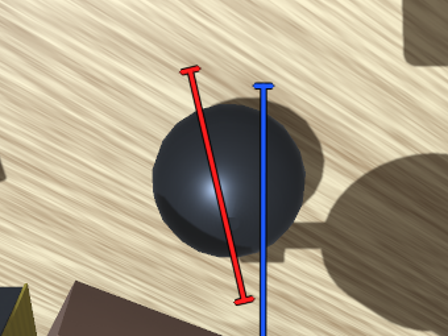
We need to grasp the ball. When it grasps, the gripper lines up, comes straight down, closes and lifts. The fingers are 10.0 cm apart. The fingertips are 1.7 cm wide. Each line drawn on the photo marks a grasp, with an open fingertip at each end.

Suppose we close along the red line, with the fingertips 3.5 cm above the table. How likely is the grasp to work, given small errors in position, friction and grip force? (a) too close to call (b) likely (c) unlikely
b
